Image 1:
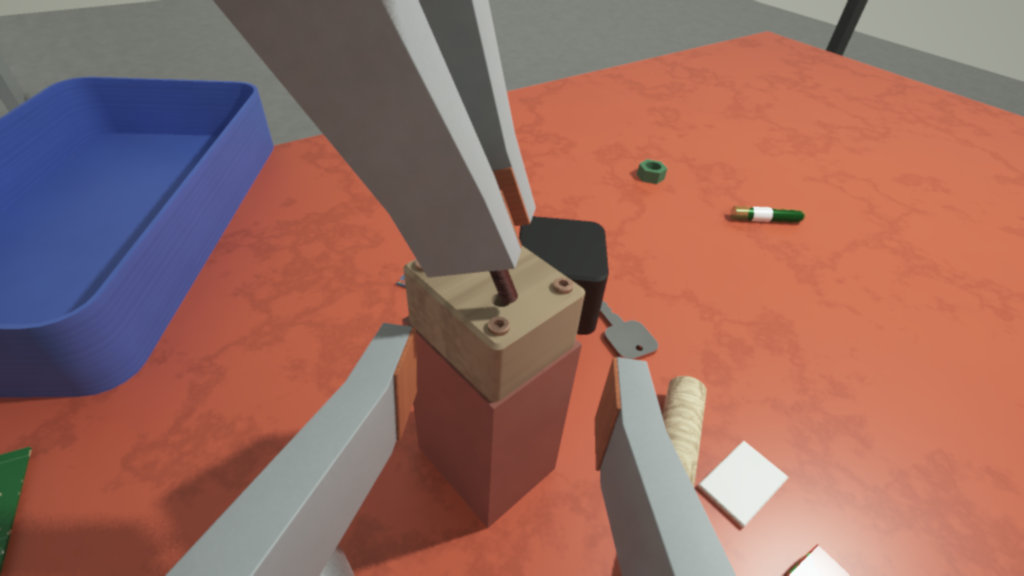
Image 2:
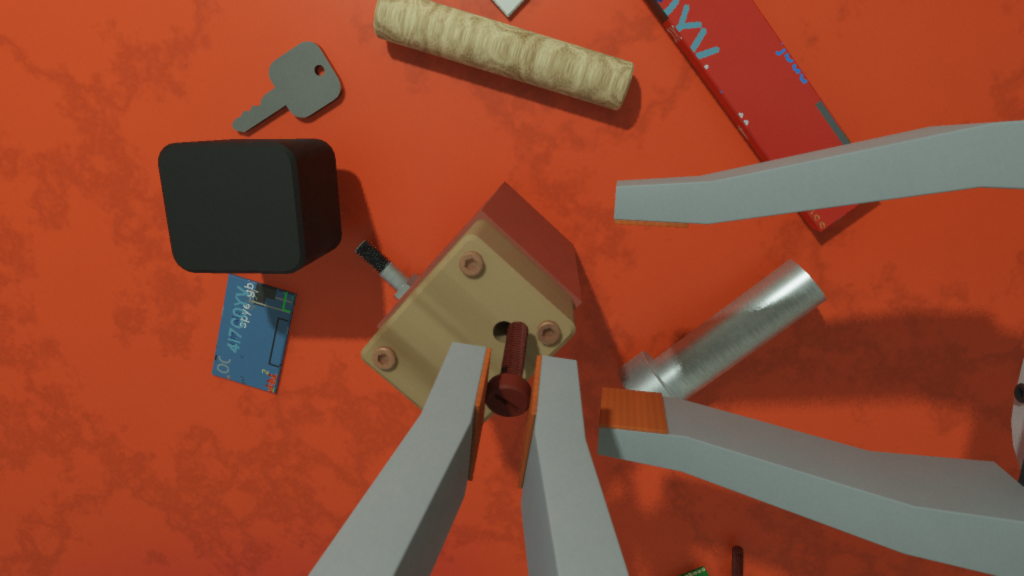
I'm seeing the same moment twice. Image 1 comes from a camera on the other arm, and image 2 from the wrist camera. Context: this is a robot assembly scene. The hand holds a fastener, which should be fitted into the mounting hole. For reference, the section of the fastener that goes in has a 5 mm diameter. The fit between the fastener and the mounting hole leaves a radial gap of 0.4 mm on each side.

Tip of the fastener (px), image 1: (509, 298)
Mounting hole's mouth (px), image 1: (501, 300)
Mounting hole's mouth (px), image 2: (504, 332)
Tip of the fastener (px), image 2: (518, 328)
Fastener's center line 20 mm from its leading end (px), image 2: (509, 389)
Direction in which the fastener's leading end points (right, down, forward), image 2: [0.11, -0.59, 0.80]
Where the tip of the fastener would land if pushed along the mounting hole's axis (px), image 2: (519, 322)
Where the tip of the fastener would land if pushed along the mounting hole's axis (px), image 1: (509, 310)
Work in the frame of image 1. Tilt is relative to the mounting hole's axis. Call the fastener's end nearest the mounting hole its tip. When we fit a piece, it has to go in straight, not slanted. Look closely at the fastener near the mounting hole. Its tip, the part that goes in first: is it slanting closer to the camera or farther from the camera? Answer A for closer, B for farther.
A
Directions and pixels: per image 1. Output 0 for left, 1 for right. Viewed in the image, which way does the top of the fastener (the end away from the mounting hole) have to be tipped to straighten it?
1
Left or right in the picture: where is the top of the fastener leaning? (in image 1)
Left
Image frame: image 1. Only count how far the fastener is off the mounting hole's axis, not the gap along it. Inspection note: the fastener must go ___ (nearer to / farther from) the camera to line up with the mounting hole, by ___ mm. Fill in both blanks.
Farther from, 3.8 mm
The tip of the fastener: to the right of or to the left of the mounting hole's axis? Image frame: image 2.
Right
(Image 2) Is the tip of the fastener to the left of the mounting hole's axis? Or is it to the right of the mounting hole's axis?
Right
